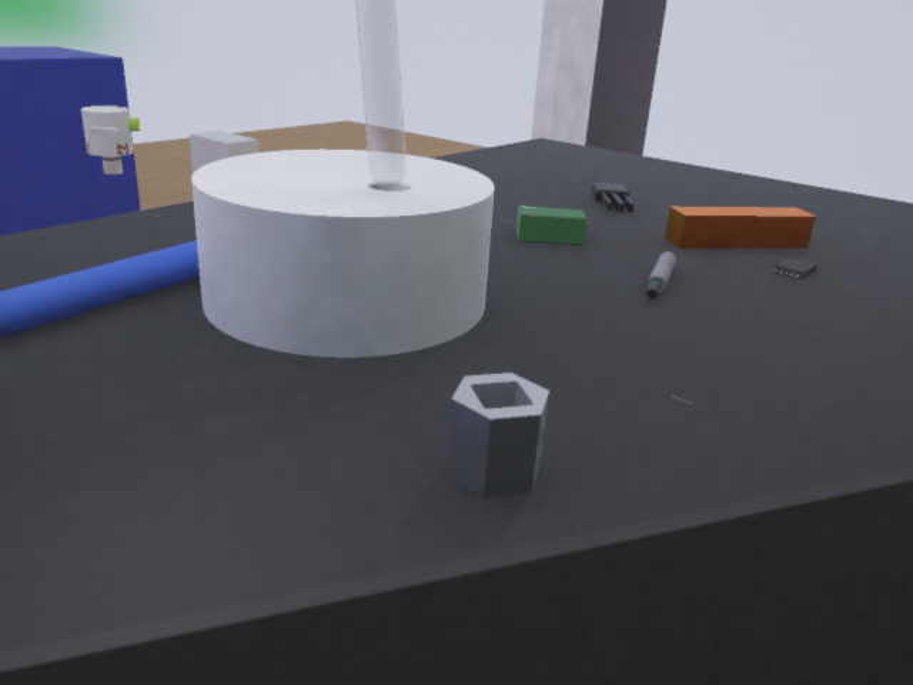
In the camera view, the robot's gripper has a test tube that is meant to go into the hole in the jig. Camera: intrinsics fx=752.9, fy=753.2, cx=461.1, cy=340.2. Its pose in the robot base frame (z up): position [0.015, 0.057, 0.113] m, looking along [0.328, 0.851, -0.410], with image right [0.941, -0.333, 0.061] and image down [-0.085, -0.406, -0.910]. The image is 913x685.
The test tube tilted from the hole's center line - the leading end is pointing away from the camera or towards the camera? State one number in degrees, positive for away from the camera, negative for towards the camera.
0
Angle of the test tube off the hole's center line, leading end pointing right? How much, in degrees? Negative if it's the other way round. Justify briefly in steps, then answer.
Leading end at (389, 186)
50 mm back along its center line: (378, 40)
If it were straight, that would be at (392, 40)
The difference has a component of 13.7 px left
At about 2.97 px/mm, that's 13.7 / 2.97 = 4.6 mm
Its tail end leans asin(4.6 / 50) = 5° that way, so its leading end points right
Final answer: 5
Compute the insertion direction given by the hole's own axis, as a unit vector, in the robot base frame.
[0.00, 0.00, -1.00]
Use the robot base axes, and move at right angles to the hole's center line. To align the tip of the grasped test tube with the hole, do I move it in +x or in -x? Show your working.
Move right ≈ 0.2 mm, along [0.97, -0.26, 0.00]
Move away from the camera ≈ 2.6 mm, along [0.26, 0.97, 0.00]
x: 0.2 × 0.97 + 2.6 × 0.26 = 0.9 mm
Final answer: +x
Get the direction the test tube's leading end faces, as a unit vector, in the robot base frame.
[0.09, -0.02, -1.00]
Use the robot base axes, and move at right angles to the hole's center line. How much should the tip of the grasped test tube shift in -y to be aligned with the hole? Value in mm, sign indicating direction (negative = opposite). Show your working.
Move right ≈ 0.2 mm, along [0.97, -0.26, 0.00]
Move away from the camera ≈ 2.6 mm, along [0.26, 0.97, 0.00]
y: 0.2 × -0.26 + 2.6 × 0.97 = 2.5 mm
Final answer: -2.5
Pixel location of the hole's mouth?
(389, 185)
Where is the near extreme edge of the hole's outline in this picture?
(389, 190)
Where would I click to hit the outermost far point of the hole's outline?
(389, 181)
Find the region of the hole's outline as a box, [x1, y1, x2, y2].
[368, 181, 410, 190]
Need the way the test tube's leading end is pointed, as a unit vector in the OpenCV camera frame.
[0.03, 0.91, 0.42]
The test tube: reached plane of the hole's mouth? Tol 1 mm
Yes
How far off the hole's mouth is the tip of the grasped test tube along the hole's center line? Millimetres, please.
0.3 mm
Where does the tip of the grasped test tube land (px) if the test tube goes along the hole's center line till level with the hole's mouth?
(389, 187)
